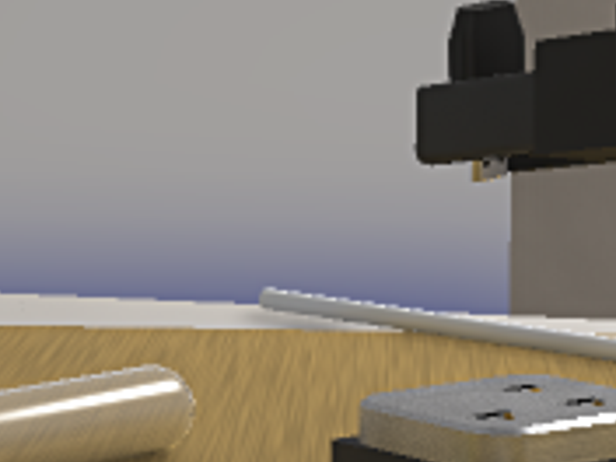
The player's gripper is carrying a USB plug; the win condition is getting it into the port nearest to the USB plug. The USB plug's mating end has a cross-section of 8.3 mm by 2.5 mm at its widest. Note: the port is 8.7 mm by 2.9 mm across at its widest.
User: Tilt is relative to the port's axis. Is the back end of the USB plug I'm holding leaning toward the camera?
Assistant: Yes.

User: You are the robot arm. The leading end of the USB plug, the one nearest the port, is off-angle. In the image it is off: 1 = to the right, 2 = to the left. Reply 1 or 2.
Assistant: 1

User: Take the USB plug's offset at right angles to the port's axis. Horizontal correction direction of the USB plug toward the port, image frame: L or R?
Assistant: R

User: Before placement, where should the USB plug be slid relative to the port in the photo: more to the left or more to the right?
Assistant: It should be slid more to the right.

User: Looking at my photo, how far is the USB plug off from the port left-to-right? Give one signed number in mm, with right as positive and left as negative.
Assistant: -1.5 mm
